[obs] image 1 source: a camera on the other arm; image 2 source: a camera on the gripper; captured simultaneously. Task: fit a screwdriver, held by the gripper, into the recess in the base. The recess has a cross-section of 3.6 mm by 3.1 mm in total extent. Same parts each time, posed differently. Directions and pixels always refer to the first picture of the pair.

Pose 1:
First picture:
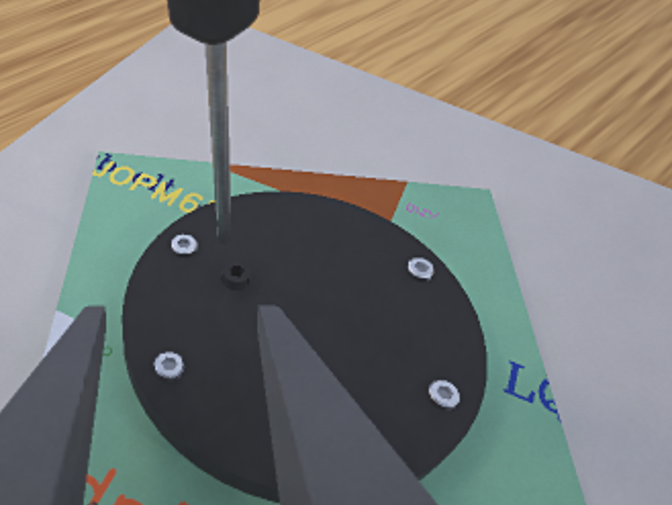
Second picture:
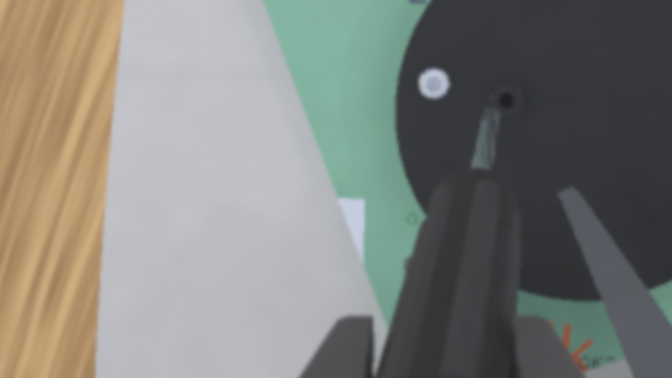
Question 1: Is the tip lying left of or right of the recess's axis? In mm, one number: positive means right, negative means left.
-3.8

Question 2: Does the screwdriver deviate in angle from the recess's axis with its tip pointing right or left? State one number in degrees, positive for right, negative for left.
6.8

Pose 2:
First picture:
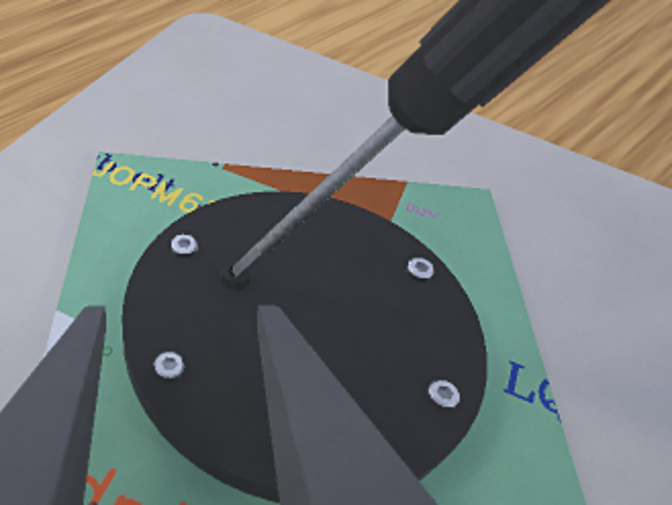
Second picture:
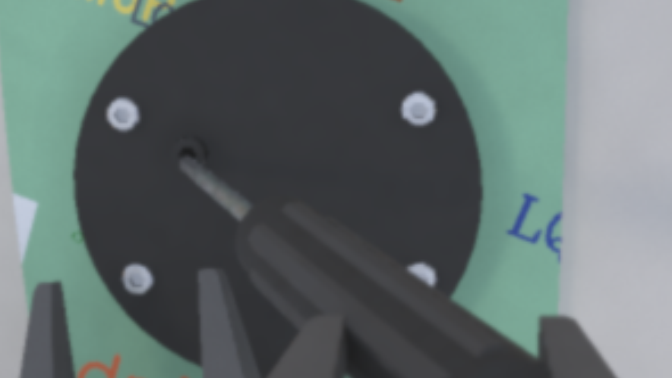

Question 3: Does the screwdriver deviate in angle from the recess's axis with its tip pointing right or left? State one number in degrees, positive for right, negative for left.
-27.1

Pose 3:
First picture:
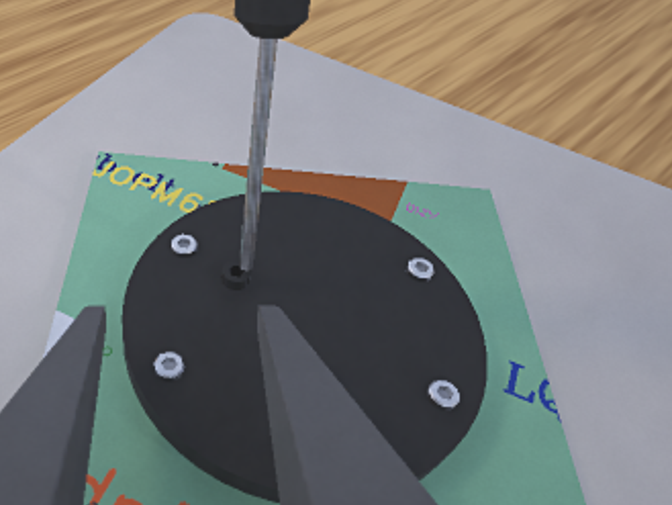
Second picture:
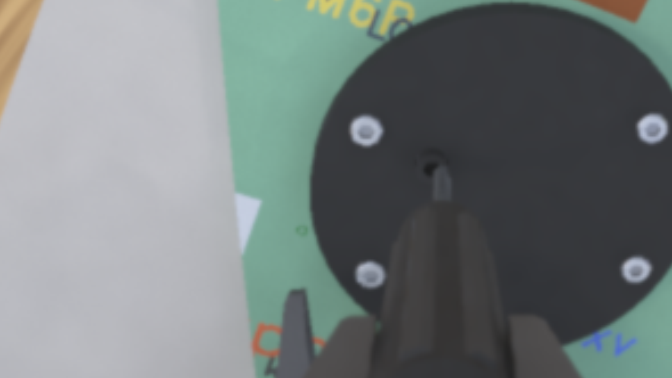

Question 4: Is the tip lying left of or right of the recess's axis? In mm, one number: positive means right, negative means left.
1.9

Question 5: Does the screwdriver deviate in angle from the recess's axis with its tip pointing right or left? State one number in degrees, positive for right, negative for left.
4.5

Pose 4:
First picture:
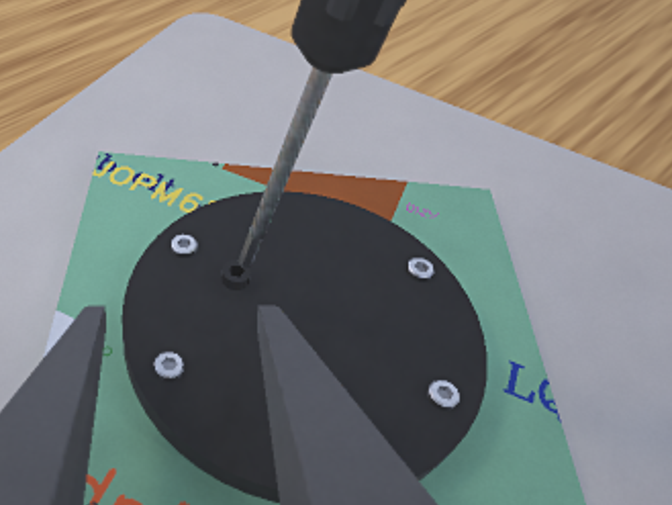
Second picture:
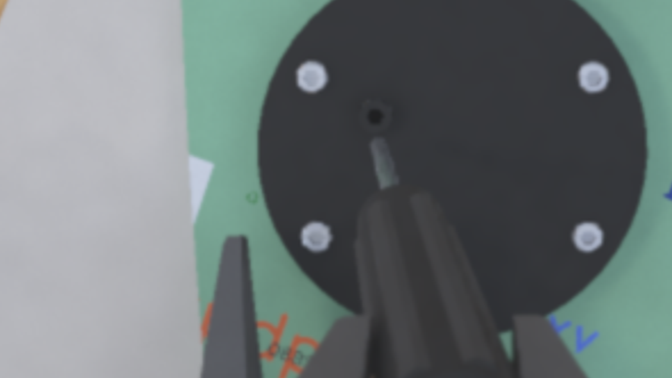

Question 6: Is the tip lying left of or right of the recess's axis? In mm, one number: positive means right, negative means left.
1.5

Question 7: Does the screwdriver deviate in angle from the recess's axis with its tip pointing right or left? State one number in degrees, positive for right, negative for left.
-7.0

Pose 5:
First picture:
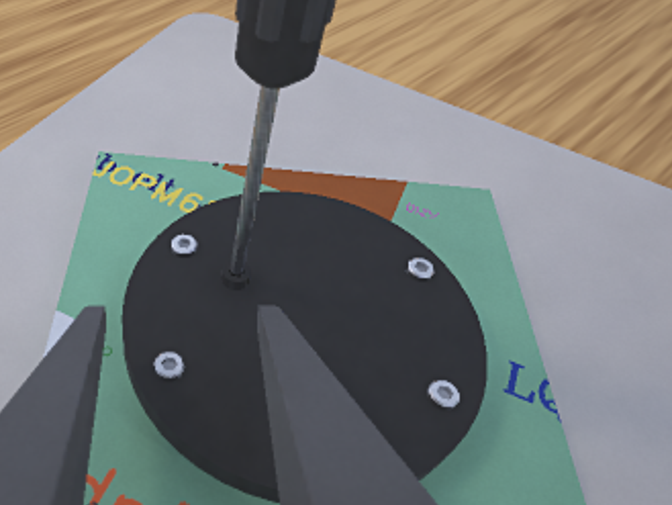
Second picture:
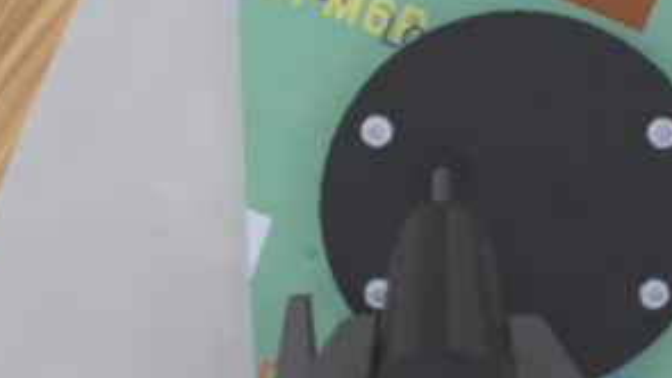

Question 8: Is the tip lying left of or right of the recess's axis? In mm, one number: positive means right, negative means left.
0.0

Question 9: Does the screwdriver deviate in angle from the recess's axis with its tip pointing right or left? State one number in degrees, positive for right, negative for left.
0.0
